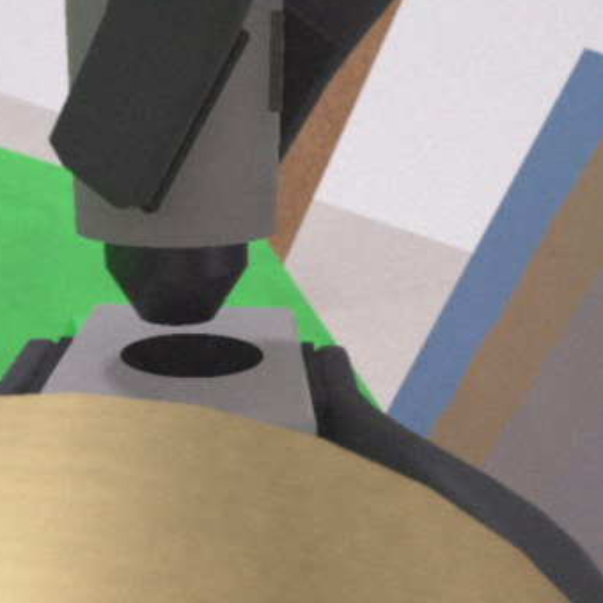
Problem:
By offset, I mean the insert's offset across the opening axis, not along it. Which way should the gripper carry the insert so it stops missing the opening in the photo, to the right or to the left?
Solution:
It should carry it to the right.

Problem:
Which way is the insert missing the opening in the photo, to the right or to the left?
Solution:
It's missing it to the left.

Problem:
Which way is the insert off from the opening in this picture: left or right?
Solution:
left

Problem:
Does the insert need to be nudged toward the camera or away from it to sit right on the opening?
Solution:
Toward it

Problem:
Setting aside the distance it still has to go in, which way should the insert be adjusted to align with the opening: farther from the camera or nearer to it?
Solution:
Nearer
